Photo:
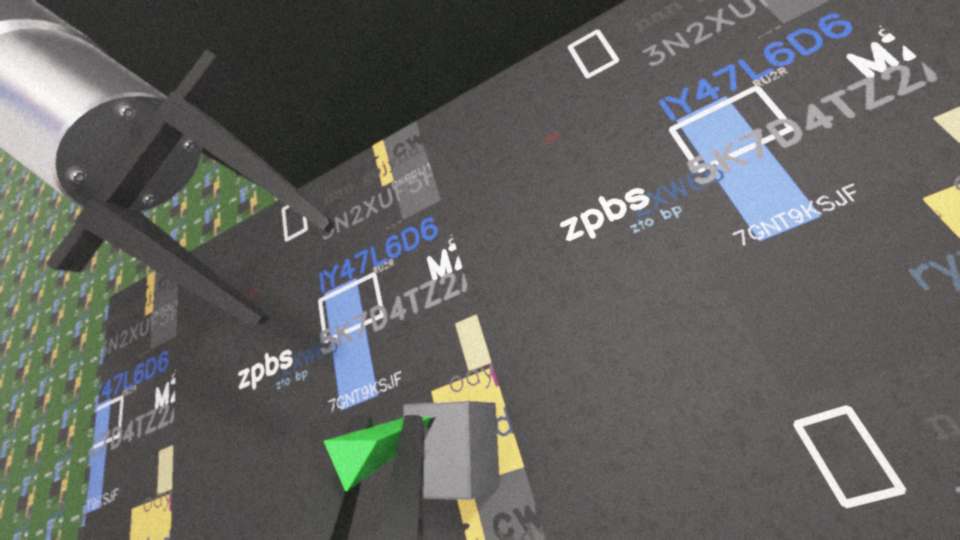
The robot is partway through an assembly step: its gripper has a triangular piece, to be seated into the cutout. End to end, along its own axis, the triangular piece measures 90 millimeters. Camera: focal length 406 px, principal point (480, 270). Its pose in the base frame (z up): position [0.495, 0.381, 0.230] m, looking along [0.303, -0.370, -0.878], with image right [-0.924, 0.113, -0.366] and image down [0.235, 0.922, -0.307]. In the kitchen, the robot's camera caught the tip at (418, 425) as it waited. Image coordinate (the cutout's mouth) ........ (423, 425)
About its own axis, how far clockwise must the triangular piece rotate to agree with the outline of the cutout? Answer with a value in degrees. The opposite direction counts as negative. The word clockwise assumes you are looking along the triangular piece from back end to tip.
-3
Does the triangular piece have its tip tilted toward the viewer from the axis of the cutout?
no
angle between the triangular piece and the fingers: 47°
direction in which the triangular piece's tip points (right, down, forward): [0.01, 0.29, 0.96]
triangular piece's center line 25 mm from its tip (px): (407, 430)
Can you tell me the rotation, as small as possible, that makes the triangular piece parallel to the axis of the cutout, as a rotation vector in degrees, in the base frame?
[5, 20, 0]
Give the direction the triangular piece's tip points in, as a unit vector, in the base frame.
[0.35, -0.08, -0.93]
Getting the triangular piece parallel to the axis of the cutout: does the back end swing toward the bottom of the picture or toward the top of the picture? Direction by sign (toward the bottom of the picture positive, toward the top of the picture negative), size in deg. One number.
-3
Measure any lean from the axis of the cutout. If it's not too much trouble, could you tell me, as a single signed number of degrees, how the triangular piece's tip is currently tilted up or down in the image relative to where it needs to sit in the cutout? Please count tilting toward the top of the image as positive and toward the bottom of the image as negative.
+3°
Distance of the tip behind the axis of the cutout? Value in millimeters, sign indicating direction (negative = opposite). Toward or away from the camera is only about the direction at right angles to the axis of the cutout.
-14.4
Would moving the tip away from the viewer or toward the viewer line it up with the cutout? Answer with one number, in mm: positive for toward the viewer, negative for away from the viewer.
-14.4
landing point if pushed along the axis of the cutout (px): (450, 423)
